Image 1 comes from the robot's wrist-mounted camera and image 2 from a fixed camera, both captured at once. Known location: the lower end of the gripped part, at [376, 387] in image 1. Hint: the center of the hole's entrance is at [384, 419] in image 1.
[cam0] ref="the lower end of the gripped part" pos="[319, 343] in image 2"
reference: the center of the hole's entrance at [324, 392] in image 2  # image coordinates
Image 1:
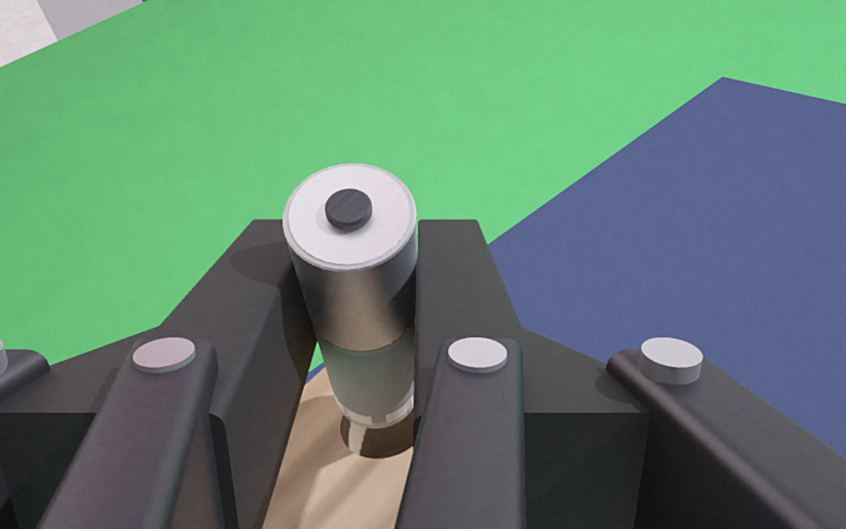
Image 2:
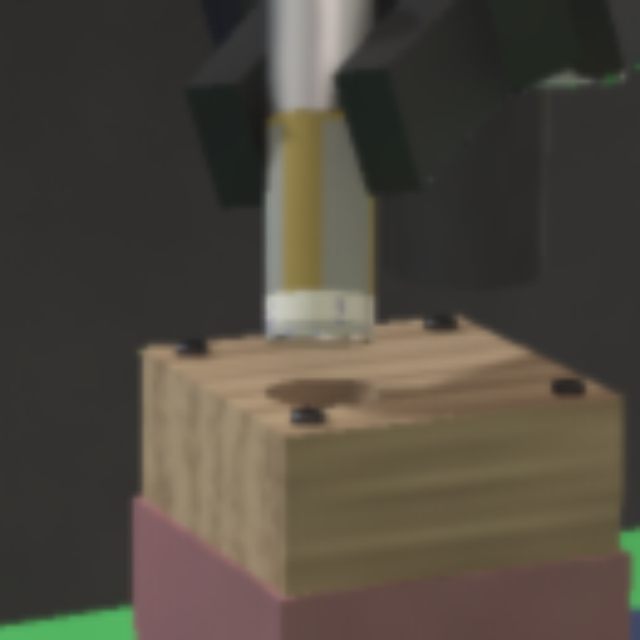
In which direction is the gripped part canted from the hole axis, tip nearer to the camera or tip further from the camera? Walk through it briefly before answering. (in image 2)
If it were straight, the gripped part would be seen about 76° from end-on
It's seen about 98° from end-on
Its top leans 98 - 76 = 22° further from the camera, so its tip points nearer to the camera
Answer: Nearer
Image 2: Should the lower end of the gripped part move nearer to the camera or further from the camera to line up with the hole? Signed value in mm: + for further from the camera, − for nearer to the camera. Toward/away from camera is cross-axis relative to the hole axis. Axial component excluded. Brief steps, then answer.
Image 2: tip at [319, 343], hole at [324, 392]
Image 1: tip at [376, 387], hole at [384, 419]
Let g be the gap along the axis, d the offset away from image 2's camera, and s the offset to the right in image 2
s ≈ -0.6 mm
In image 2 it looks 6.6 mm out along the axis: 0.97 g + 0.25 d = 6.6
In image 1 it looks 5.4 mm out along the axis: 0.65 g - 0.75 d - 0.12 s = 5.4
Solving: g = 7.1 mm, d = -1.0 mm
Answer: +1.0
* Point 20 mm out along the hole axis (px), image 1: [358, 339]
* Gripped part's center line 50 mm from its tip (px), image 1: [349, 212]
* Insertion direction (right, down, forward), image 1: [0.17, 0.77, 0.62]
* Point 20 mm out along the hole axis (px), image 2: [324, 247]
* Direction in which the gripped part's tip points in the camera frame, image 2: [0.00, 0.99, -0.11]
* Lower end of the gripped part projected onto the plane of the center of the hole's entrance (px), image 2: [319, 394]
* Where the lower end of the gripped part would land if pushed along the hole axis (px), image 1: [385, 414]
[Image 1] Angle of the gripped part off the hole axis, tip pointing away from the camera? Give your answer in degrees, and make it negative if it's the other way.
+21
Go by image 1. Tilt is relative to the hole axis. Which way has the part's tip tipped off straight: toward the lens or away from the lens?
Away from the lens, by 21°.
